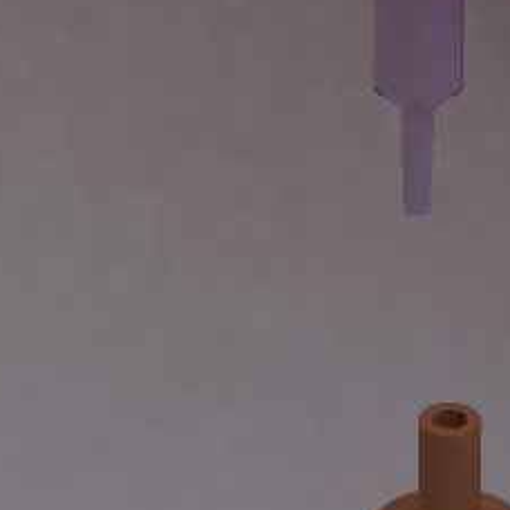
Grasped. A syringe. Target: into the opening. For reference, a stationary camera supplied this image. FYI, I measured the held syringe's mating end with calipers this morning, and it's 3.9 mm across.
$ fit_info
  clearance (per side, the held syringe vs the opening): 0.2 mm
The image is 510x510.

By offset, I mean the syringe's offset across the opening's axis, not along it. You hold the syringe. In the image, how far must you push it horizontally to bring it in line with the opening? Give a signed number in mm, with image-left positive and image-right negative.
-3.8 mm

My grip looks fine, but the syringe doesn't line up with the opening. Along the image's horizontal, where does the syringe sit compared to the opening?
To the left of it.

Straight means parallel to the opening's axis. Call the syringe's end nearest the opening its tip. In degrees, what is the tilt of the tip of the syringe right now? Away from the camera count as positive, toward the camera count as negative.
-5°

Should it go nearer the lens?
No

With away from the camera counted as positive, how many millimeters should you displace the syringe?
5.7 mm
